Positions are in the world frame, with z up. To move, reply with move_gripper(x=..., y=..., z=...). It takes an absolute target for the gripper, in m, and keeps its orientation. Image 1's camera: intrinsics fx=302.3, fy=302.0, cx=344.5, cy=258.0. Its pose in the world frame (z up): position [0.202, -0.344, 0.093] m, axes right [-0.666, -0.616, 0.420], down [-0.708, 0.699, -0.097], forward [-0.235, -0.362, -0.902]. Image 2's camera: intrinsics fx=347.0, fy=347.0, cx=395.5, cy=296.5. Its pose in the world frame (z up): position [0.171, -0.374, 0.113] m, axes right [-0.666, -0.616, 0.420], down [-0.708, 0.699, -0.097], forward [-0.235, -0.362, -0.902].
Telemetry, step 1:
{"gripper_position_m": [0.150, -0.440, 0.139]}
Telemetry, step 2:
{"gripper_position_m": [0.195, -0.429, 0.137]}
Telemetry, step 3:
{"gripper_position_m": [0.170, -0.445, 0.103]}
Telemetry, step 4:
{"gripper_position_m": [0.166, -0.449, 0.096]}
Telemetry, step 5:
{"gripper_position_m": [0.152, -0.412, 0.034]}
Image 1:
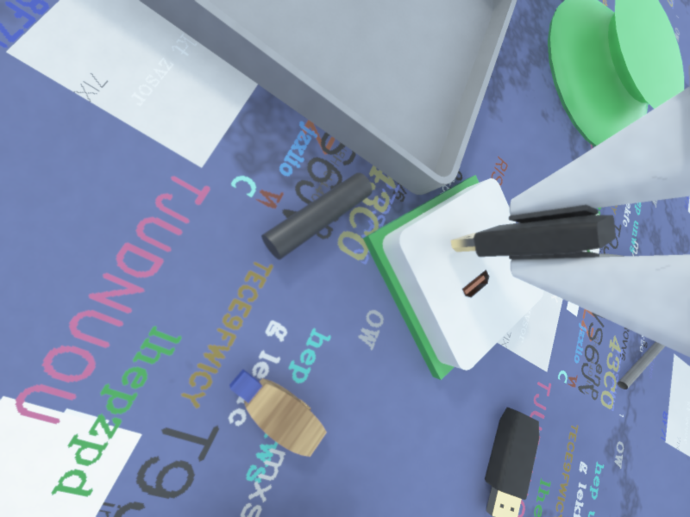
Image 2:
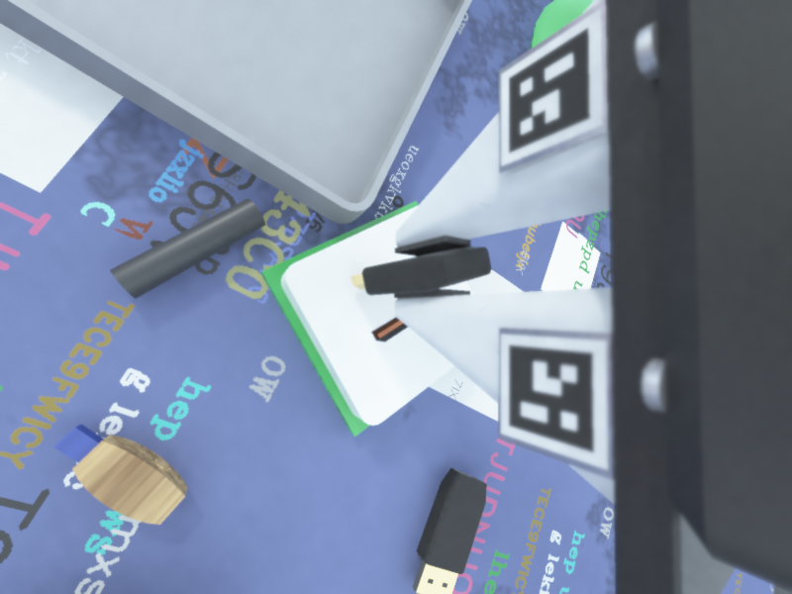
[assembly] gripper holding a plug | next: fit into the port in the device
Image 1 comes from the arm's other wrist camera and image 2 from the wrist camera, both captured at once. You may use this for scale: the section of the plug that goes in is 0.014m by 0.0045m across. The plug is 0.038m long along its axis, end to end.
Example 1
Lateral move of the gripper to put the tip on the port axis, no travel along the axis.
move_gripper(x=0.136, y=-0.407, z=0.034)

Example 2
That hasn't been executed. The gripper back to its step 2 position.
move_gripper(x=0.195, y=-0.429, z=0.137)

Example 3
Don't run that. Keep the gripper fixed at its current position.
move_gripper(x=0.152, y=-0.412, z=0.034)
